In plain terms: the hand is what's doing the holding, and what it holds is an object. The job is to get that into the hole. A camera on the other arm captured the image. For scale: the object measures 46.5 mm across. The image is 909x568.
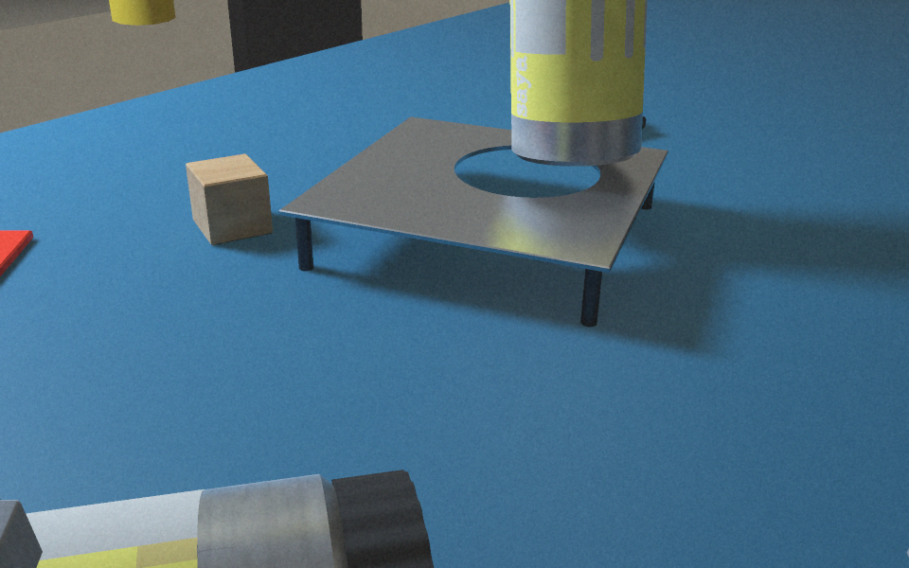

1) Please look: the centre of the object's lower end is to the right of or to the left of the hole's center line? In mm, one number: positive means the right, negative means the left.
17

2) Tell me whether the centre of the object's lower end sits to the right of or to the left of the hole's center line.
Right

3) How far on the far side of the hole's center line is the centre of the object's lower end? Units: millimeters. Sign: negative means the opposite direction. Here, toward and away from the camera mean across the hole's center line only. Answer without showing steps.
6

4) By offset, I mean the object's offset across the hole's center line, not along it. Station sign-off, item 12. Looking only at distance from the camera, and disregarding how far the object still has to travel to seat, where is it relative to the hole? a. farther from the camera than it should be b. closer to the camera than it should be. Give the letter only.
a

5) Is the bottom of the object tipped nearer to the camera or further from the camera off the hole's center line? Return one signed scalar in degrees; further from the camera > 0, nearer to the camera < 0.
-7.7

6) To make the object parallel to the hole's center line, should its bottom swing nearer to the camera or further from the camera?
Further

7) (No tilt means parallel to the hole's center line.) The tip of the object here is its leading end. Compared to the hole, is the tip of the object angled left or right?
Right.

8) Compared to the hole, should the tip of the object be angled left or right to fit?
Left.

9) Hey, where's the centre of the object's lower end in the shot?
(575,153)

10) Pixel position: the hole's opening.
(527,169)

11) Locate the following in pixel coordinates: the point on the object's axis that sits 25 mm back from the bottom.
(576,83)

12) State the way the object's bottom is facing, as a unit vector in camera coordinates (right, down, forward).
[0.03, 0.94, 0.34]

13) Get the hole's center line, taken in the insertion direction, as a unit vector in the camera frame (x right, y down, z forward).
[-0.01, 0.88, 0.47]

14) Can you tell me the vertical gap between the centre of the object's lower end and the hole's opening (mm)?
5

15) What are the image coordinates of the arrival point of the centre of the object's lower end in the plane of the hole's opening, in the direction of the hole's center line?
(574,166)
